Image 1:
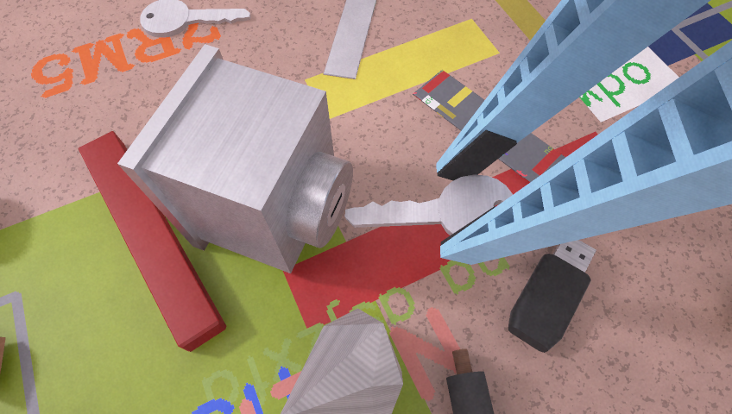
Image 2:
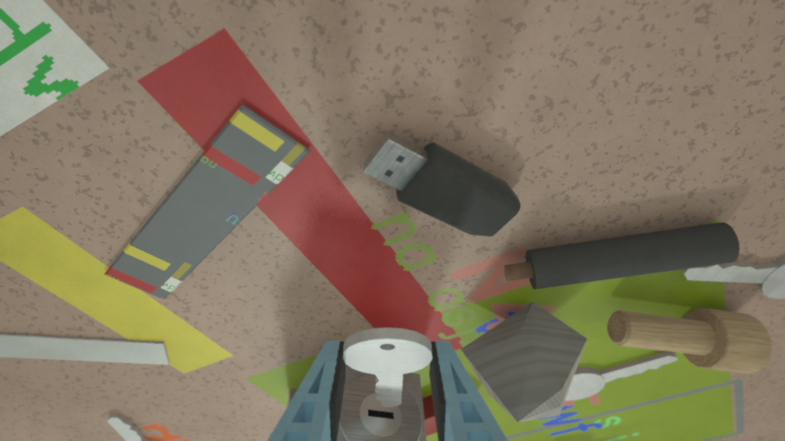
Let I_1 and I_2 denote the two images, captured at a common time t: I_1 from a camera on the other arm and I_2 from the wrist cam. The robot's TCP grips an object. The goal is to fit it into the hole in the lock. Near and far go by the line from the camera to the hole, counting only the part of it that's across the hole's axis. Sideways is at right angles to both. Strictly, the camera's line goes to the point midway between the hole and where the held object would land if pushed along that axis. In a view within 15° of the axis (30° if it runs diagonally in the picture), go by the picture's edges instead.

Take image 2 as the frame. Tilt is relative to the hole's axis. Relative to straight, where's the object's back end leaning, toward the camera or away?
It's leaning toward the camera.

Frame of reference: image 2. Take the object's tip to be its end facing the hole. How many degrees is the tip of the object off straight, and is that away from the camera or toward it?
19°, away from the camera
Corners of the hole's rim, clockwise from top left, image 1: (341, 192), (342, 195), (331, 218), (330, 215)
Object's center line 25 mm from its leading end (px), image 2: (387, 376)
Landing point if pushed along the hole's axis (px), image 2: (383, 409)
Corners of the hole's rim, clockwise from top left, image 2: (367, 409), (393, 412), (393, 419), (367, 416)
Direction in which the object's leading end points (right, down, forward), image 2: [0.00, 0.64, 0.77]

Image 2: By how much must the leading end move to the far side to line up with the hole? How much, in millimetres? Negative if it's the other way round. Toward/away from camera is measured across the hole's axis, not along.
-2.2
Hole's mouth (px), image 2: (380, 414)
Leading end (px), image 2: (387, 404)

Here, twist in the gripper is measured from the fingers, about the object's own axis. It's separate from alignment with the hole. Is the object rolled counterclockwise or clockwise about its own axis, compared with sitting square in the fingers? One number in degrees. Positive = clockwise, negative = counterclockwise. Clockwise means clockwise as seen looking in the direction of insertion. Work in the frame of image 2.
0
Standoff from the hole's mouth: 3.7 mm
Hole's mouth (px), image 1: (336, 205)
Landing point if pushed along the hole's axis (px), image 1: (335, 210)

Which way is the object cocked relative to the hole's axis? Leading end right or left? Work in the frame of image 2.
Right
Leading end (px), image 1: (345, 214)
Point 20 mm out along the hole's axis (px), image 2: (401, 385)
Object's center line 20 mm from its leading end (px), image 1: (406, 211)

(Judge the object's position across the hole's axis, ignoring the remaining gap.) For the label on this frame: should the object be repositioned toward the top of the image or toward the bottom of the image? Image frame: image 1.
Top

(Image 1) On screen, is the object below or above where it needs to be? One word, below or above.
below
